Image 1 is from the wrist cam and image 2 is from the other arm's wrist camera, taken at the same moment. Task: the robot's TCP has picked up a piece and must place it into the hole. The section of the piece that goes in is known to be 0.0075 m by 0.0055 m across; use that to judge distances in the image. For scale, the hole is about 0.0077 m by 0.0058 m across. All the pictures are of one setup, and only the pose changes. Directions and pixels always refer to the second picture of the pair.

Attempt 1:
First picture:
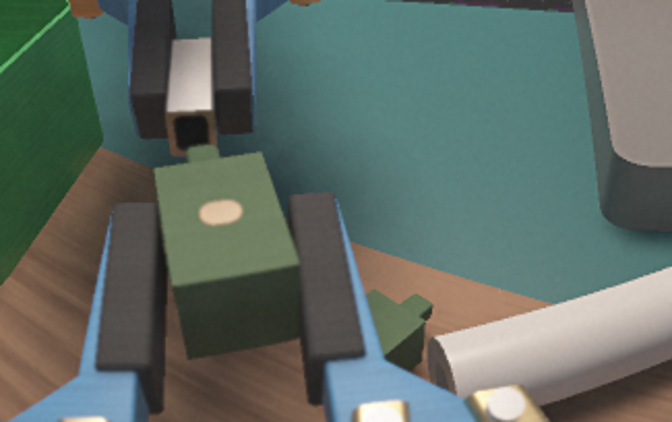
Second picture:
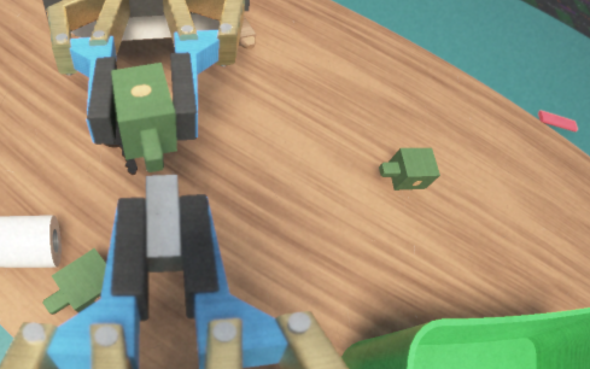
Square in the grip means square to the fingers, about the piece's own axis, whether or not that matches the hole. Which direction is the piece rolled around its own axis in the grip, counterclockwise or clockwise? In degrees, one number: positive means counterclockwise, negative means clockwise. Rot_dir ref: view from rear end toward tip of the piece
0
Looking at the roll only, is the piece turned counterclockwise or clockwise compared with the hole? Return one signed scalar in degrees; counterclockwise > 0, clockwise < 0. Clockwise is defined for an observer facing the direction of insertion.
-1
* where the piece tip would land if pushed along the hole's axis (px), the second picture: x=155, y=186

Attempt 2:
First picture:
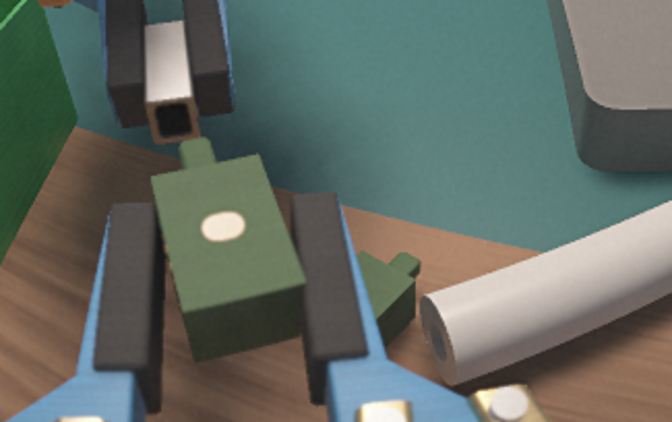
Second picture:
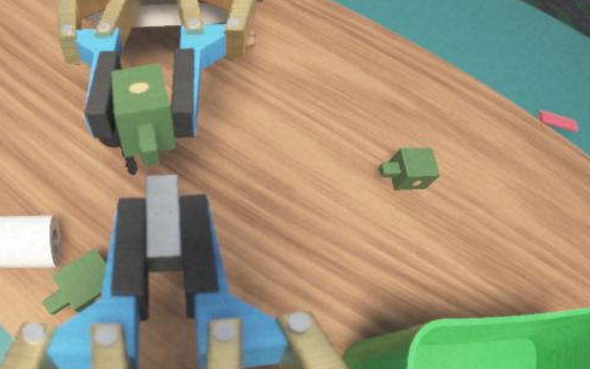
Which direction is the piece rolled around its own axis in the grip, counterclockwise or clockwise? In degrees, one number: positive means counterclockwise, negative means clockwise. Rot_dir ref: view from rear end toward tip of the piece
-1
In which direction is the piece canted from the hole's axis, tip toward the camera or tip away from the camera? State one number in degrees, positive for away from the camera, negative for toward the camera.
-6
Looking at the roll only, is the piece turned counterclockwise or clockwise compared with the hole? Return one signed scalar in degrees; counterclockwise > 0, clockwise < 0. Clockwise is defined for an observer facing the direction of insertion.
-3
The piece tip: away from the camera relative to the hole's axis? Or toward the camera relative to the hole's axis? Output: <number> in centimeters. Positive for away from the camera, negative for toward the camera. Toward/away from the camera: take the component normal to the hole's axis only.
-0.08
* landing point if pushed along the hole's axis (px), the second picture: x=150, y=184

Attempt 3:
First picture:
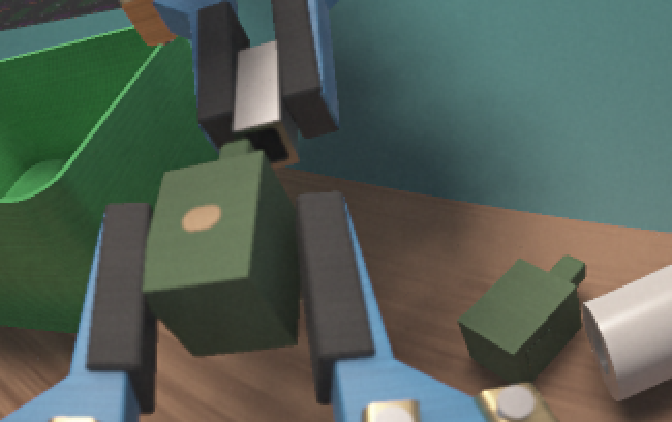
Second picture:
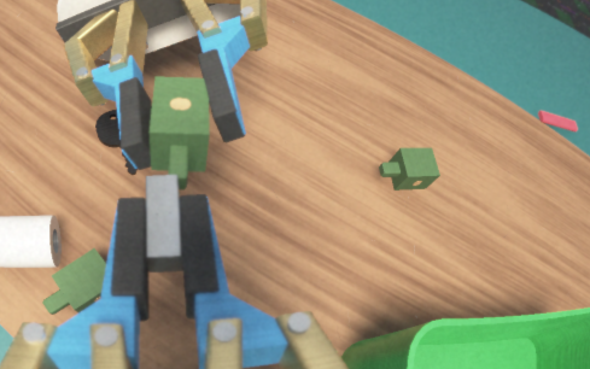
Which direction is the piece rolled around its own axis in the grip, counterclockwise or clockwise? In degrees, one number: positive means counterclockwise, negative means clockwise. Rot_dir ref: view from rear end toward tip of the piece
+21
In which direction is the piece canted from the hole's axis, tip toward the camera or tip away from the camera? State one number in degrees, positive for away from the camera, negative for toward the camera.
0
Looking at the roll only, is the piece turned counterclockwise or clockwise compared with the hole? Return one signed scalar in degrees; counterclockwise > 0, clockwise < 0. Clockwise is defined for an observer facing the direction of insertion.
+2
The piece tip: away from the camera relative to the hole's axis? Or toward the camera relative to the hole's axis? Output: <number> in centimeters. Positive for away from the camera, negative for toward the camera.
-0.03
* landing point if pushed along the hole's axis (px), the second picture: x=177, y=184

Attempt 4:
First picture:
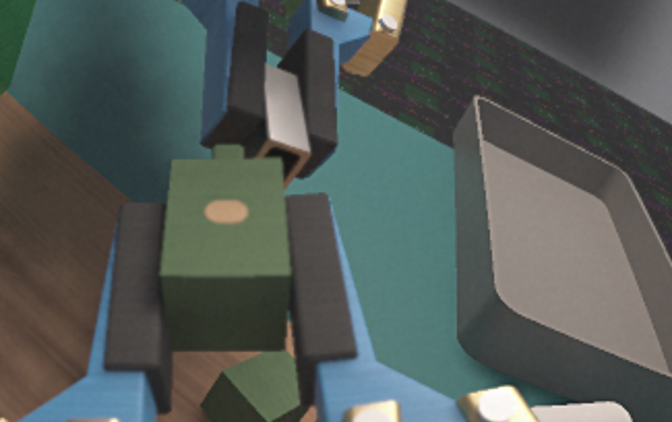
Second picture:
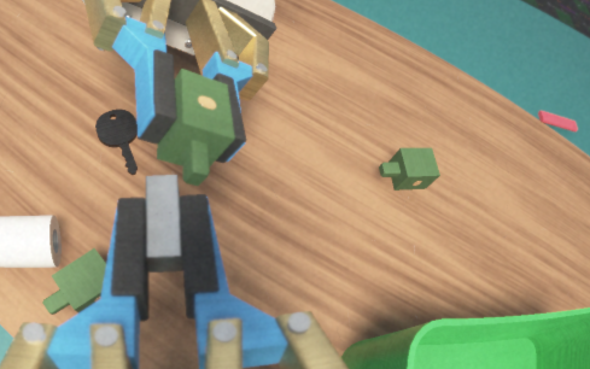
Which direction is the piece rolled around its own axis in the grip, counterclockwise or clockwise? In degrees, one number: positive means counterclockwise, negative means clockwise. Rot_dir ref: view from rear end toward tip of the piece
-2
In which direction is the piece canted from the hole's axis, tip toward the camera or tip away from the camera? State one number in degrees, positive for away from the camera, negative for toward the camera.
0
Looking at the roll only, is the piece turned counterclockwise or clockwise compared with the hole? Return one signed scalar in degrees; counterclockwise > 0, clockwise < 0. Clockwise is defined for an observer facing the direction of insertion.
+27
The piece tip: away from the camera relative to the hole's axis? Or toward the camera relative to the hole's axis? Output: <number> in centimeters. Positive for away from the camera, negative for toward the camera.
+0.04
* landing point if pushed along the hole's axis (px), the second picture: x=196, y=184

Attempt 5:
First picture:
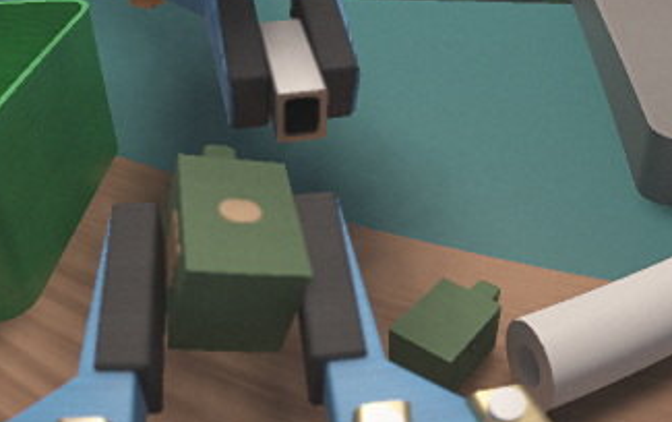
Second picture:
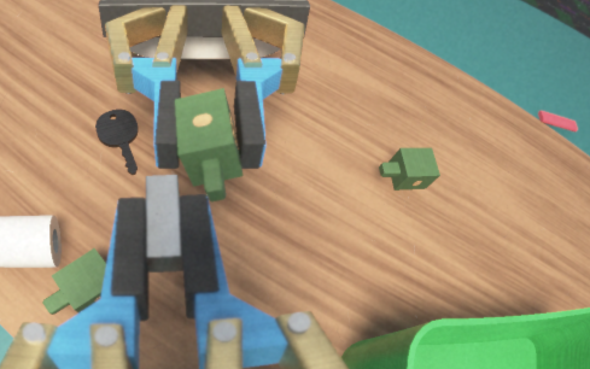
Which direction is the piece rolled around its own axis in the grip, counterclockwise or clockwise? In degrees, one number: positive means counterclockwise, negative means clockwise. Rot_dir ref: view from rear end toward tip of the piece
-15
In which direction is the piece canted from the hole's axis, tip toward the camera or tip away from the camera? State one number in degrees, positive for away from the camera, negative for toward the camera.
0
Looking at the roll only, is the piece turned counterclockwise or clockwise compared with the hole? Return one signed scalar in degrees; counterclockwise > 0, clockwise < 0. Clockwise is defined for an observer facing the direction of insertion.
-15
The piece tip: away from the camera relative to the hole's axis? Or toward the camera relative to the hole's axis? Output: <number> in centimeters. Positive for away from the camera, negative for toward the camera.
+0.80
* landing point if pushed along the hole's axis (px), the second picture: x=215, y=196
